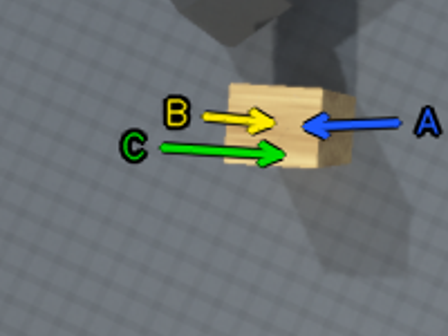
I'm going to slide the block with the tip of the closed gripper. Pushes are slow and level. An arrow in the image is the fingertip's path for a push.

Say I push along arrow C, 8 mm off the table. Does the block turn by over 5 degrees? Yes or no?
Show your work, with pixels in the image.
The push goes from (163, 147) to (279, 154).
In the image, it goes mostly right.
The center of mass is at (295, 126). Projected to the push's height, it's at (307, 127).
The push's line passes below the center of mass.
Pushing right, below the center of mass, turns it counterclockwise.
Answer: Yes
